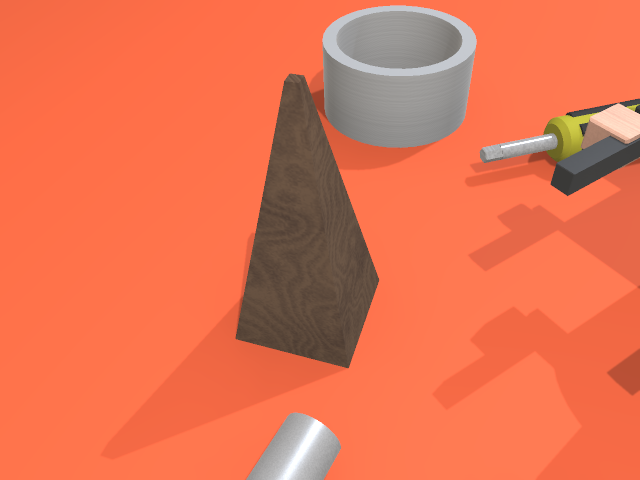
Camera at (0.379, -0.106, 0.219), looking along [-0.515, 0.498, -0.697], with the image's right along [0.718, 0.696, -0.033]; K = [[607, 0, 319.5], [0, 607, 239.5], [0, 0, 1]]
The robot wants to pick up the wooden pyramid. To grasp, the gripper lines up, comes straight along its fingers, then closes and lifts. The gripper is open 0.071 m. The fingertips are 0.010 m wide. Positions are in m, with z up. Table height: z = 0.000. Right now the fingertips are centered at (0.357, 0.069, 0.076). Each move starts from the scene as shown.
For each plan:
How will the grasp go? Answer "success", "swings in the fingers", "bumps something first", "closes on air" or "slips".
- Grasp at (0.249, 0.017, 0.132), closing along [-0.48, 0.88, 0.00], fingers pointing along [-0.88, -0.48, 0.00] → closes on air
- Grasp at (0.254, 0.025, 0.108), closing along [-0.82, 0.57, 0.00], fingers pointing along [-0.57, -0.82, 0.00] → closes on air
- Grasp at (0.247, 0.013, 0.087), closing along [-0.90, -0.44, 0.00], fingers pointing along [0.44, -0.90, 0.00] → success
